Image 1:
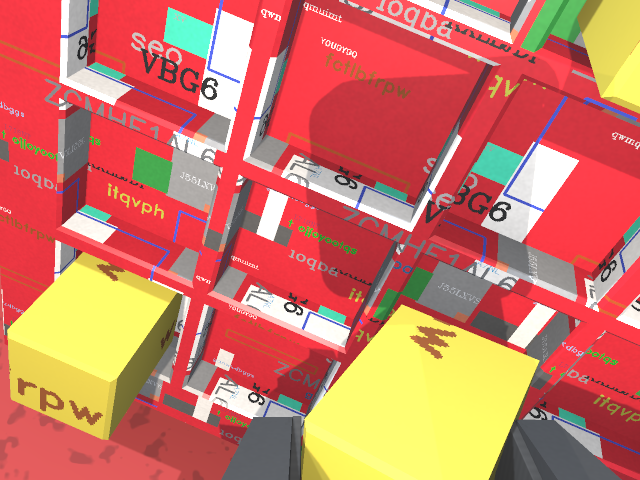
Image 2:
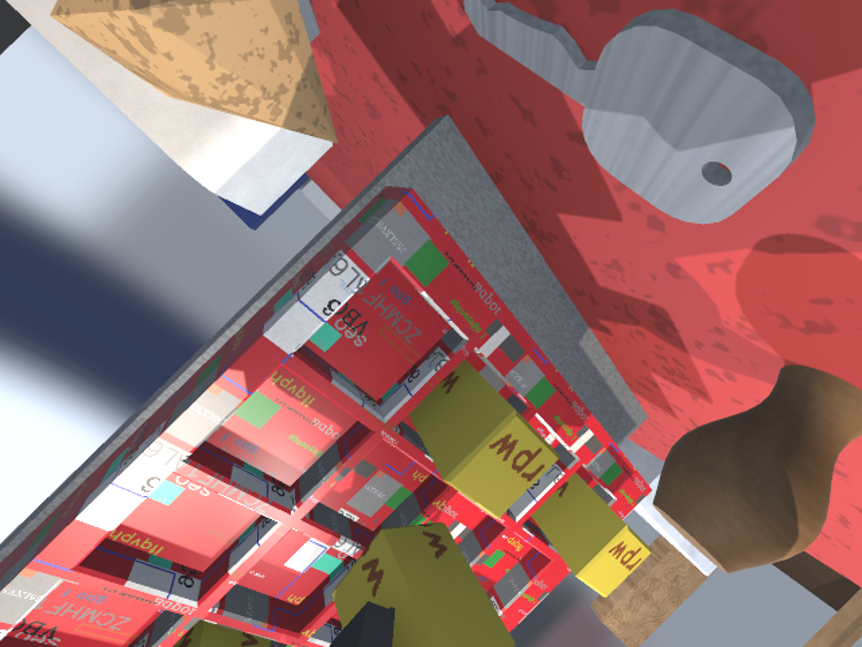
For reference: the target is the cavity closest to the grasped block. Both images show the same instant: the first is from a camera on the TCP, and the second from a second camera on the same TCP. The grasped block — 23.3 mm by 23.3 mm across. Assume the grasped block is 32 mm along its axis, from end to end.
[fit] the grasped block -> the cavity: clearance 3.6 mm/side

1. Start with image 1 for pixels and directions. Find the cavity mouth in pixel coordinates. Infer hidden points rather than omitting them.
[463, 343]

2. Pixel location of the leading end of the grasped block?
[455, 380]

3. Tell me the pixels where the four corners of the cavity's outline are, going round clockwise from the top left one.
[423, 256], [581, 324], [498, 416], [364, 359]

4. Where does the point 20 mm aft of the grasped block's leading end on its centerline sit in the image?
[408, 459]

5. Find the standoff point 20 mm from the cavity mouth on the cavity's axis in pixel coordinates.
[455, 427]

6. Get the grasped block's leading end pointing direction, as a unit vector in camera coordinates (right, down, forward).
[0.52, -0.41, 0.75]

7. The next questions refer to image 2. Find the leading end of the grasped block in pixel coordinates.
[389, 553]

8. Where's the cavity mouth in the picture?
[381, 502]

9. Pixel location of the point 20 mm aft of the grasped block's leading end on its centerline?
[426, 634]

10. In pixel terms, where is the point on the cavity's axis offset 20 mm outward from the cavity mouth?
[400, 562]

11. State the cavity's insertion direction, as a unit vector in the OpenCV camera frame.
[-0.34, -0.34, 0.88]

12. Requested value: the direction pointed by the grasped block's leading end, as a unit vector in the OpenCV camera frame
[-0.50, -0.53, 0.69]

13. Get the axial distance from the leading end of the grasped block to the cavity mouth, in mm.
13.6 mm

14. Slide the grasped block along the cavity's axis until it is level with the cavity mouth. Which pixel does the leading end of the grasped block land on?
[378, 513]

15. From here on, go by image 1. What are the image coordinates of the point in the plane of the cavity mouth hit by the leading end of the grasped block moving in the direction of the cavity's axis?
[460, 326]

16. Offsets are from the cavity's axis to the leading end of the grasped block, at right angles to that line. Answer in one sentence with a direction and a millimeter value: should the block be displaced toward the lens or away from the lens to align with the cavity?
It should be displaced 4.2 mm away from the lens.

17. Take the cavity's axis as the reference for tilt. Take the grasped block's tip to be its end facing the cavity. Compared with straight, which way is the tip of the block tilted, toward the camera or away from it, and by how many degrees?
Away from the camera, 7.8°

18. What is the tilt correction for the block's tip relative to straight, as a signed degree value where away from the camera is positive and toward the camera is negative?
-7.8°

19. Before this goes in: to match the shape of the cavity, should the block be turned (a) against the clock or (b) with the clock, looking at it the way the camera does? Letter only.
b
